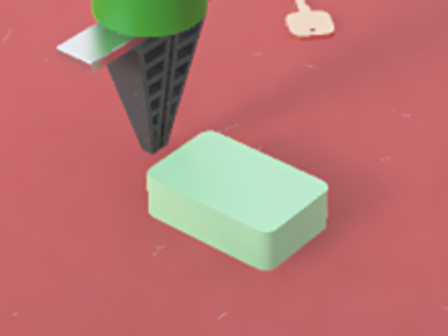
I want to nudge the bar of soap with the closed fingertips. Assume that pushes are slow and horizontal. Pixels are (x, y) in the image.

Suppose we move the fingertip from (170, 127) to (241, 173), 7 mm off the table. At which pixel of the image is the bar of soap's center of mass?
(237, 198)

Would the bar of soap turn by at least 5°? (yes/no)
yes
